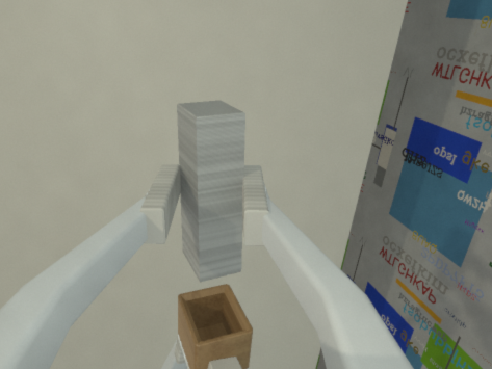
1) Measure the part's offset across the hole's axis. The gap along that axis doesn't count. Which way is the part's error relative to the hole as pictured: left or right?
Left
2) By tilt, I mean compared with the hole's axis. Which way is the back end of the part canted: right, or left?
It's canted left.
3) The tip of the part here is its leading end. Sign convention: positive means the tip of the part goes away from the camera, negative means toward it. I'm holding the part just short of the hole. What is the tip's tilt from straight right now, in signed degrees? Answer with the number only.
-4
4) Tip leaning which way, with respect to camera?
Toward the camera.
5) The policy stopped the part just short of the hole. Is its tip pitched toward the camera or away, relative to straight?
Its tip is pitched toward the camera.
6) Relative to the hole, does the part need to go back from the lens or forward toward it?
Forward toward the lens, 4.3 mm.
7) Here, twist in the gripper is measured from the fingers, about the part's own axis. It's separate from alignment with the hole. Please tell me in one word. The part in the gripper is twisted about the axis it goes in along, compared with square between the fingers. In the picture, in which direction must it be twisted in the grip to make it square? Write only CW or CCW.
CW
